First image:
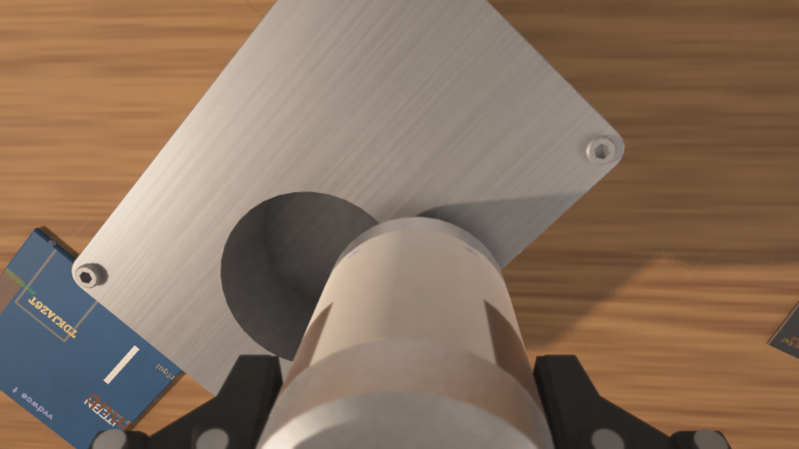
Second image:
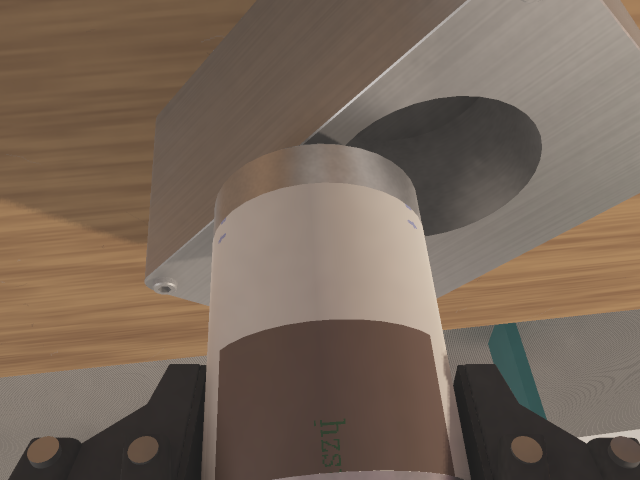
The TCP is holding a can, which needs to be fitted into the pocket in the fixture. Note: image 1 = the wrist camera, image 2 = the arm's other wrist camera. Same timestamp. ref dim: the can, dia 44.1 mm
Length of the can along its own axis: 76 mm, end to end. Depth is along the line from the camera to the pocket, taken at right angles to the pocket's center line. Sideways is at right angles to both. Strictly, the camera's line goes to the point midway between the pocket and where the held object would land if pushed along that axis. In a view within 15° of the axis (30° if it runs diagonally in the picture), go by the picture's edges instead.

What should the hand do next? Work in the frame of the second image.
Tilt the can's rear end 3 deg right, pivoting on its leading end. Move the can 27.1 mm right and 6.3 mm to the far side. Then slide it straight in.
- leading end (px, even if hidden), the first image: (416,299)
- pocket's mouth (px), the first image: (312,283)
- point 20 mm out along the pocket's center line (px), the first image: (291,317)
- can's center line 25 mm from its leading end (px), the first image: (413,350)
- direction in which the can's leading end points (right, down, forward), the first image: [0.06, -0.30, 0.95]
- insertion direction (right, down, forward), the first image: [0.11, -0.31, 0.95]
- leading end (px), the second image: (315,205)
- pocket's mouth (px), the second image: (432,177)
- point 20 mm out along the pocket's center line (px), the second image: (453,250)
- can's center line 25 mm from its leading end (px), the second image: (322,306)
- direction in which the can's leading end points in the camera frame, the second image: [-0.06, -0.83, 0.55]
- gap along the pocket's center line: 5.8 mm
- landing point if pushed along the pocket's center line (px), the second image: (313,185)
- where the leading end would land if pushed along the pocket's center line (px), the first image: (418,290)
